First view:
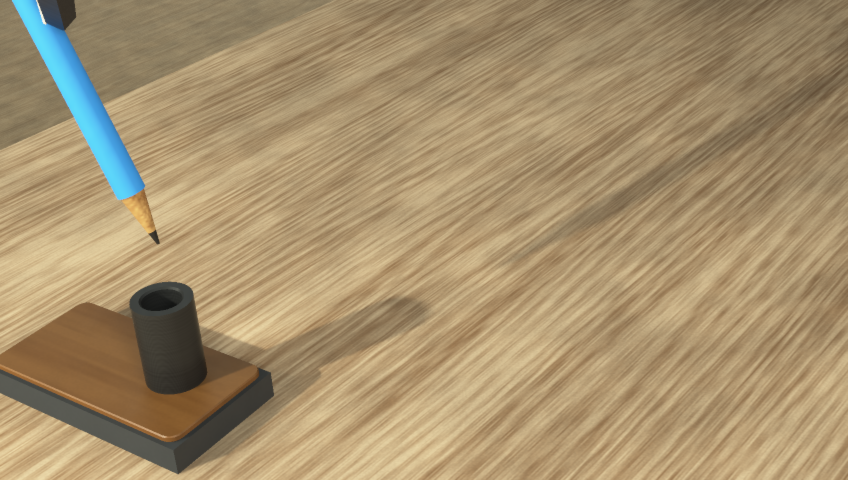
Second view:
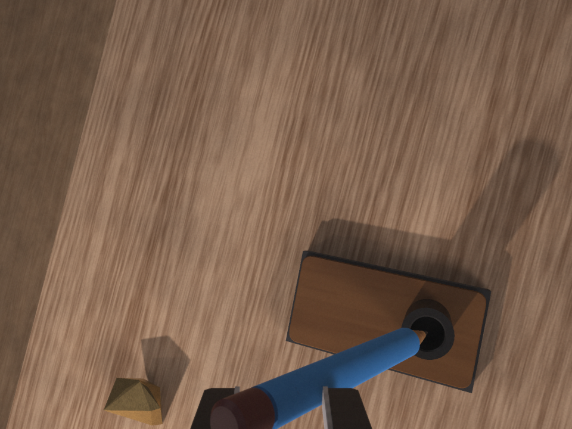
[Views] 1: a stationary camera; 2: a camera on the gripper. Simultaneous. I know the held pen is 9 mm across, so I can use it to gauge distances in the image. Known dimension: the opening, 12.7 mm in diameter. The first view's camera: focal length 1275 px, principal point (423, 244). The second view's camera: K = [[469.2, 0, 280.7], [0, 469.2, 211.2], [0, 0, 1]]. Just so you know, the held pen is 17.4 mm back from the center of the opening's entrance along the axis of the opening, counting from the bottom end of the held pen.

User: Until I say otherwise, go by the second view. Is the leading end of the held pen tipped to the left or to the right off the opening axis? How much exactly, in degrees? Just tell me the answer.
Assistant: 20 degrees right
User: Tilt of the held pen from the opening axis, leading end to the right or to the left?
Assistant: right
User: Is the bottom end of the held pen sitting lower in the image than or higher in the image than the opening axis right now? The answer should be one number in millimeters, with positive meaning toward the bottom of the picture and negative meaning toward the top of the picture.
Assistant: -3.6
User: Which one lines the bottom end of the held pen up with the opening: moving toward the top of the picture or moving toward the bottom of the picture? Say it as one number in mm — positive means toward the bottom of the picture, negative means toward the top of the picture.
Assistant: 3.6
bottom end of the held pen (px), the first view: (158, 243)
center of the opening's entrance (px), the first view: (161, 298)
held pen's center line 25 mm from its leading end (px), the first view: (120, 171)
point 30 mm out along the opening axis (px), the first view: (144, 212)
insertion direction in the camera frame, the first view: [0.06, 0.86, 0.50]
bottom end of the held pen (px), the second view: (426, 332)
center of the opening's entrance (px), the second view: (427, 333)
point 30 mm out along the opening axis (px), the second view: (426, 351)
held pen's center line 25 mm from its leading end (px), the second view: (396, 346)
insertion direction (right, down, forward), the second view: [0.30, 0.06, 0.95]
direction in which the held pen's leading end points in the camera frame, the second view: [0.61, 0.04, 0.79]
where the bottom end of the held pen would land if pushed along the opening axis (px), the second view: (427, 324)
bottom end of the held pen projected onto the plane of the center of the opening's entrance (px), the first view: (167, 292)
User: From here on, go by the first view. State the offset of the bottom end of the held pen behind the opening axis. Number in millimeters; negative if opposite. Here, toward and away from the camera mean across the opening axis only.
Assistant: 2.8
